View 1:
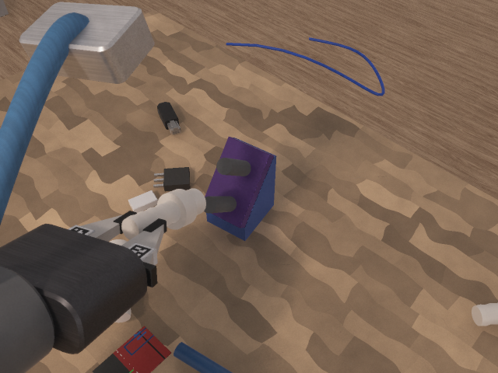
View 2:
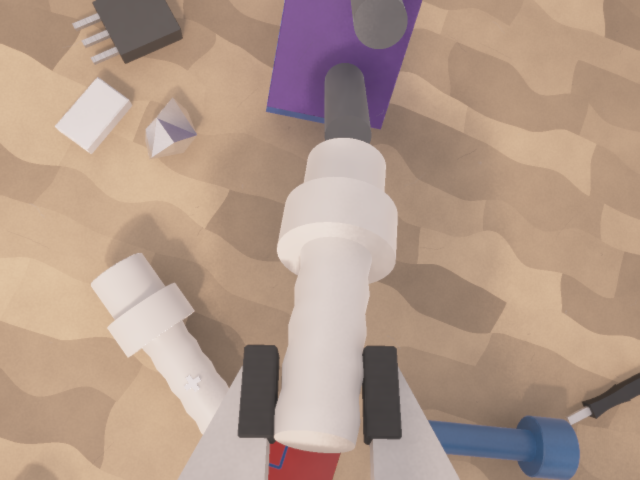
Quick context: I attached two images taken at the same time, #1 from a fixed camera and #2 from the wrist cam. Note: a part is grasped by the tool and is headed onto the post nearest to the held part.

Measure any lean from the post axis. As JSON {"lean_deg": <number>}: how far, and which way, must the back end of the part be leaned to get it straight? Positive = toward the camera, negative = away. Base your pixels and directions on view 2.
{"lean_deg": 15.7}
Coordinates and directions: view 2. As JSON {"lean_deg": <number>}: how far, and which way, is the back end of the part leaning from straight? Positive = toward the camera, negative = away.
{"lean_deg": -15.7}
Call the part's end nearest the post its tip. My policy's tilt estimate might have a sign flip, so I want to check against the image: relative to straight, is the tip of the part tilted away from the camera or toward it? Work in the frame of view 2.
The tip is tilted toward the camera.
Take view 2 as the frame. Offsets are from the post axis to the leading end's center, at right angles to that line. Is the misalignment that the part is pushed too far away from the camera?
No
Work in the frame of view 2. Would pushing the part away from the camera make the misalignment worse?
No
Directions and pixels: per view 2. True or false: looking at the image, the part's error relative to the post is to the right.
False
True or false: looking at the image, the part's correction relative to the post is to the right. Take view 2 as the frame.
True
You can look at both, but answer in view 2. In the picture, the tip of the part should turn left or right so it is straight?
left
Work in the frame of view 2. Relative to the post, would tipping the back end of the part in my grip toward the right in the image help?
Yes
